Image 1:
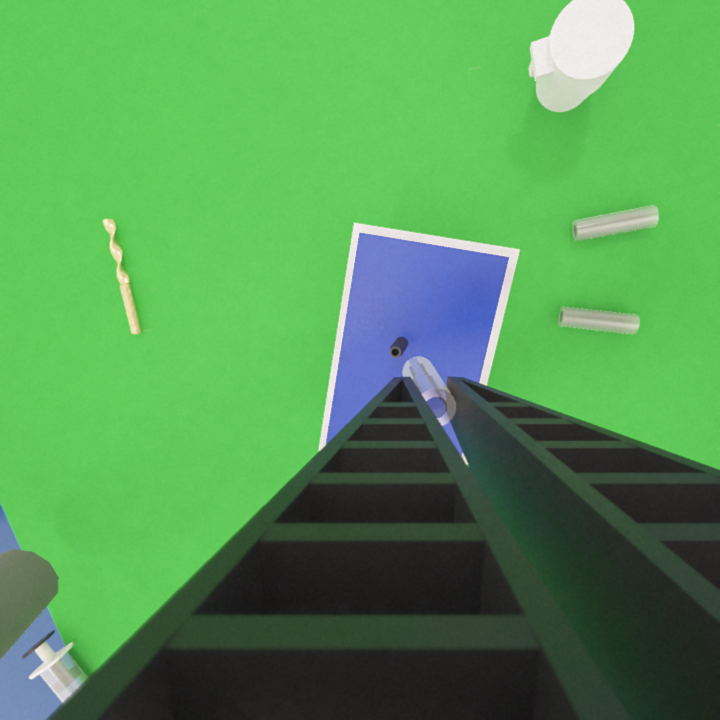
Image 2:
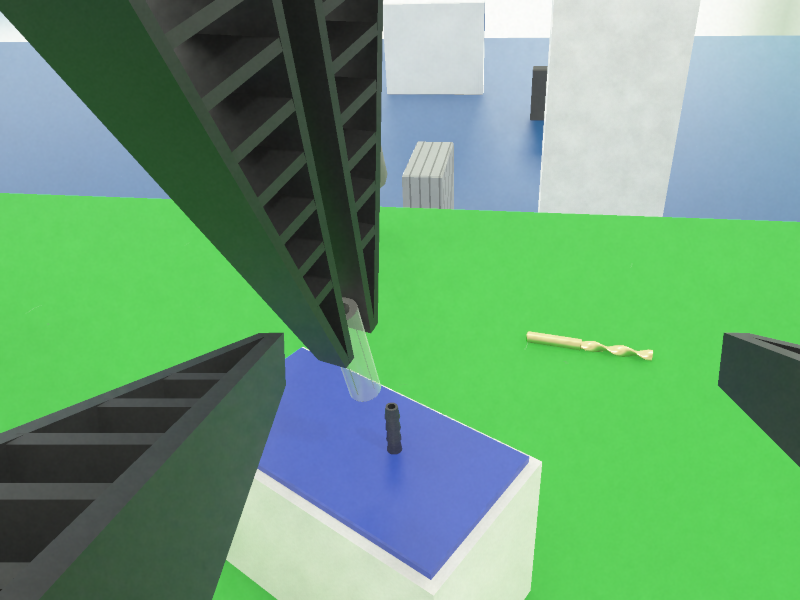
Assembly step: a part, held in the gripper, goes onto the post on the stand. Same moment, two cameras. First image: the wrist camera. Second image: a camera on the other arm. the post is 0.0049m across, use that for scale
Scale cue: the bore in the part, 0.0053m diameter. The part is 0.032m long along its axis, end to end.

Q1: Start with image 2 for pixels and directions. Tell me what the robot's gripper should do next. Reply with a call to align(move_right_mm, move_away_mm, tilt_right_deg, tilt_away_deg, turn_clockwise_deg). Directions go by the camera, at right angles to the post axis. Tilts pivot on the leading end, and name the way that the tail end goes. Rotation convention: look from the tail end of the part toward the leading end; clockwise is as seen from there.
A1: align(7.3, 5.3, 8, 9, 0)
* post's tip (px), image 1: [395, 352]
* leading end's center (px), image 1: [418, 371]
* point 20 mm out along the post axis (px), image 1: [385, 365]
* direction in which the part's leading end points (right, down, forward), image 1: [0.00, -0.23, 0.97]
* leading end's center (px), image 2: [365, 389]
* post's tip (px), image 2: [391, 406]
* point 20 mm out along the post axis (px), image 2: [387, 353]
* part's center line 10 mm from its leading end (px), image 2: [357, 366]
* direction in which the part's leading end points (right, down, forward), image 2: [0.17, 0.72, 0.68]
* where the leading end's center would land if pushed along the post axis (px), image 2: [368, 420]
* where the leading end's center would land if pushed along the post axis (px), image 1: [421, 363]
